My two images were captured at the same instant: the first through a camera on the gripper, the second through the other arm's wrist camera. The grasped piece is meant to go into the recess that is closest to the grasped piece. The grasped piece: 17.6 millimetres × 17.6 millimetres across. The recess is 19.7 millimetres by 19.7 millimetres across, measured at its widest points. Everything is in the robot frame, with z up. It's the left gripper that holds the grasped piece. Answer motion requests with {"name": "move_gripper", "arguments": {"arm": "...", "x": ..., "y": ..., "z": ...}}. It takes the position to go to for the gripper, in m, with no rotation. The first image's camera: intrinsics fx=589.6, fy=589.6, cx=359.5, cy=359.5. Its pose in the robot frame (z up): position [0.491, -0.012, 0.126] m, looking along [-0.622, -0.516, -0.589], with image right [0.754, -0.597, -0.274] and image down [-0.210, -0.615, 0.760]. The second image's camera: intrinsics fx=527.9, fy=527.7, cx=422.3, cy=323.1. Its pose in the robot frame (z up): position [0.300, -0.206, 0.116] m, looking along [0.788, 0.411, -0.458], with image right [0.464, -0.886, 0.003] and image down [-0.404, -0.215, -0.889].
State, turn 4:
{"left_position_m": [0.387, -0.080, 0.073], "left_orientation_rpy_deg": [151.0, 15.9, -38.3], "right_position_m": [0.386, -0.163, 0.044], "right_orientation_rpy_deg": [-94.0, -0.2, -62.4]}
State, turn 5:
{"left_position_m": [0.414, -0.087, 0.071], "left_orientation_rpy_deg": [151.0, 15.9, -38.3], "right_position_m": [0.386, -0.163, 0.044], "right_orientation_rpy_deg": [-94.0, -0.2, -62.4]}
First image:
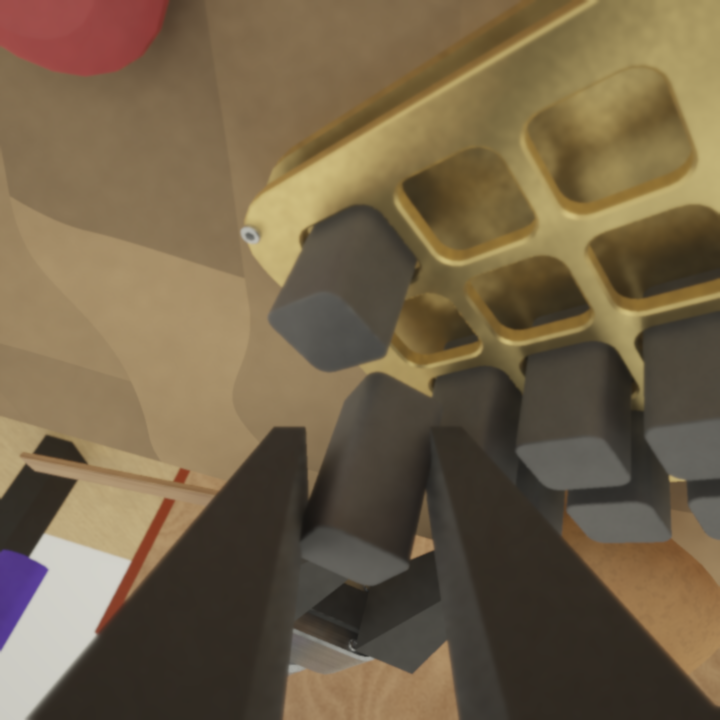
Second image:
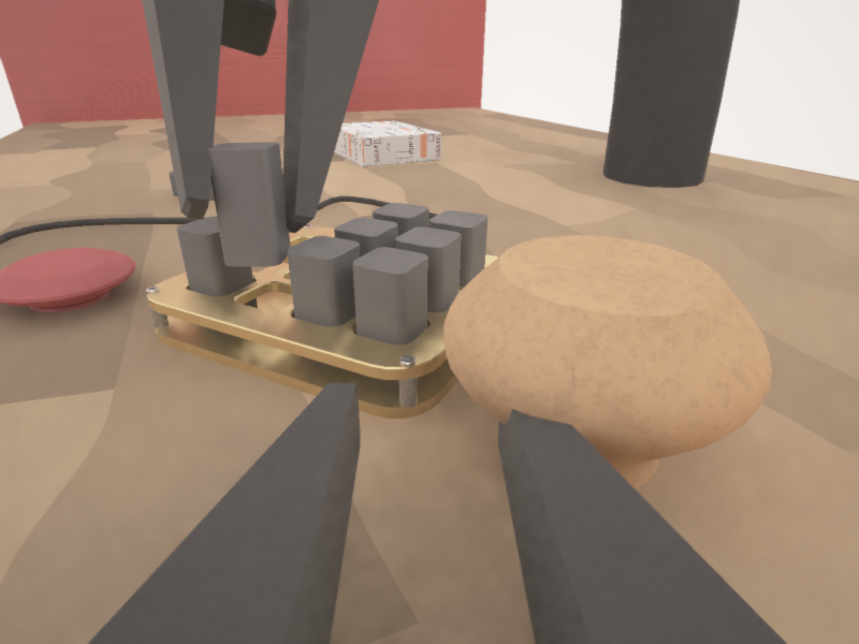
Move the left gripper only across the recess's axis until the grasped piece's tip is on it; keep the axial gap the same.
{"name": "move_gripper", "arguments": {"arm": "left", "x": 0.420, "y": -0.084, "z": 0.071}}

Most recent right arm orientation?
[-94.0, -0.2, -62.4]
